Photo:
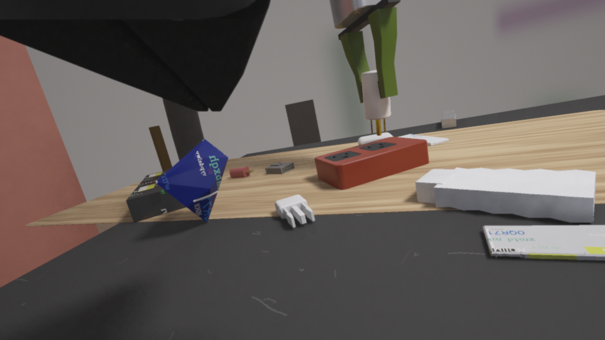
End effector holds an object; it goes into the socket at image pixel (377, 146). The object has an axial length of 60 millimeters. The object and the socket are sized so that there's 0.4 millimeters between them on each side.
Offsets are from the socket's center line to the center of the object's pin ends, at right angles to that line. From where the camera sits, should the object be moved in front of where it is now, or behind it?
in front
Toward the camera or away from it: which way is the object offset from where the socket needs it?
Away
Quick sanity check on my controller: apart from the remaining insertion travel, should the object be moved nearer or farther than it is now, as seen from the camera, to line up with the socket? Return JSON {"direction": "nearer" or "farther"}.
{"direction": "nearer"}
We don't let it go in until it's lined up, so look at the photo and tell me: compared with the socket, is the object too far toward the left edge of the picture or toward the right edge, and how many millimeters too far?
Toward the right edge, 3.1 mm
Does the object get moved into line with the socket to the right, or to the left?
left
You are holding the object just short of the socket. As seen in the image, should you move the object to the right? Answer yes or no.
No
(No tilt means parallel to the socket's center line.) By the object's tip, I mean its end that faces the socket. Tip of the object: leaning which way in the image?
Left
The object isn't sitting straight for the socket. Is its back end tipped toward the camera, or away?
Toward
